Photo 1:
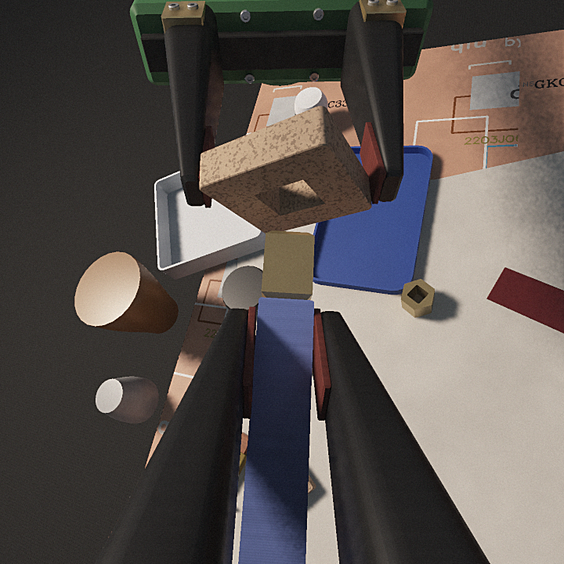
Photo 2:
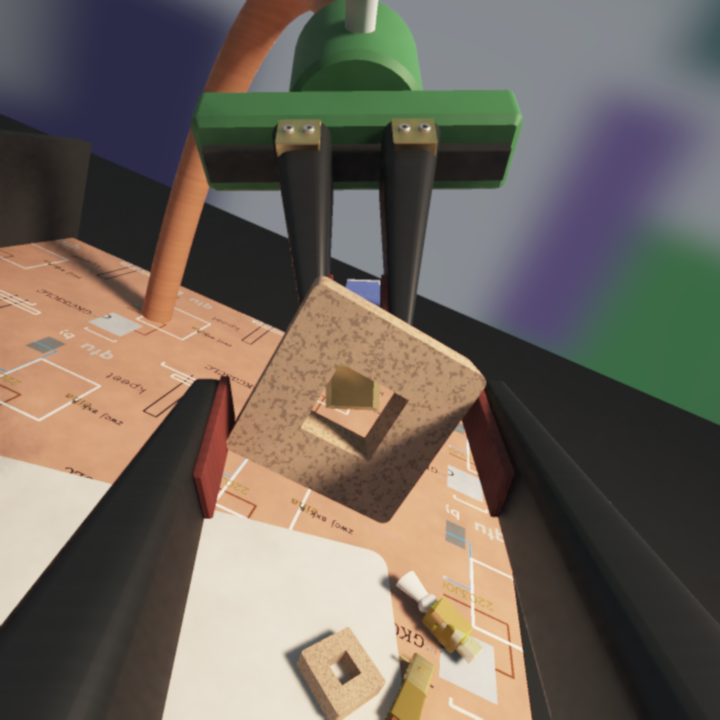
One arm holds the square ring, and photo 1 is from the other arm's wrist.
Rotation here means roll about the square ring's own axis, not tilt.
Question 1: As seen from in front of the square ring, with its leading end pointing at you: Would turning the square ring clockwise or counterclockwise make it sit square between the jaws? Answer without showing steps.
clockwise
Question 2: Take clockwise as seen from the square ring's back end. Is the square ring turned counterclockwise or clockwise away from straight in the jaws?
clockwise
